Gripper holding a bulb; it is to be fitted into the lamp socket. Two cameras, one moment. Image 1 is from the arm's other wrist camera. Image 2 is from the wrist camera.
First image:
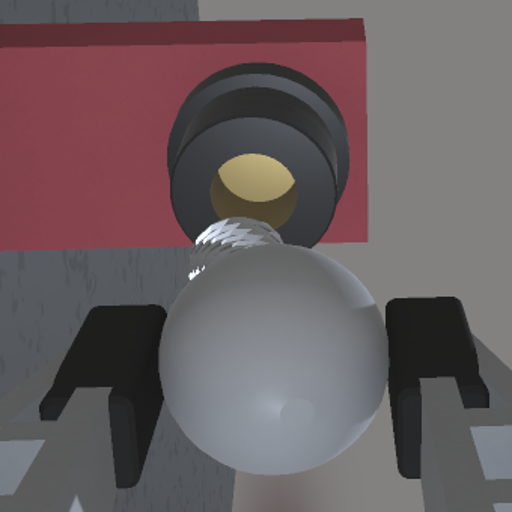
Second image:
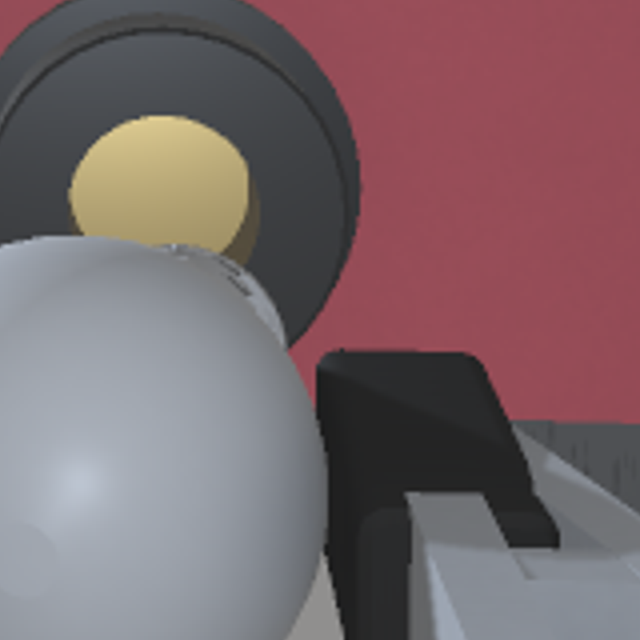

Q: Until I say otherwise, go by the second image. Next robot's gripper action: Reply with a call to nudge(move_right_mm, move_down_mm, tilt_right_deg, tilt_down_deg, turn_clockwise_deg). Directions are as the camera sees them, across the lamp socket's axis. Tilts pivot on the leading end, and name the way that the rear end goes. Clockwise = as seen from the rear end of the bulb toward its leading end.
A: nudge(-0.2, -3.3, 13, -3, 0)
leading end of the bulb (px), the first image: [236, 261]
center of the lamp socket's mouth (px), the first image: [253, 194]
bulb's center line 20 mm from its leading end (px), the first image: [265, 332]
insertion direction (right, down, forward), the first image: [-0.04, -0.42, 0.91]
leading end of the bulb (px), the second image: [183, 346]
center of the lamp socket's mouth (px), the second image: [163, 211]
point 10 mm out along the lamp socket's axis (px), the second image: [168, 234]
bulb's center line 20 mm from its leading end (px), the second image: [106, 447]
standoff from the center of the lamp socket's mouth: 28.5 mm
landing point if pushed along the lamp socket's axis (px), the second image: [167, 262]
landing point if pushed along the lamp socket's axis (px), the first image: [250, 173]
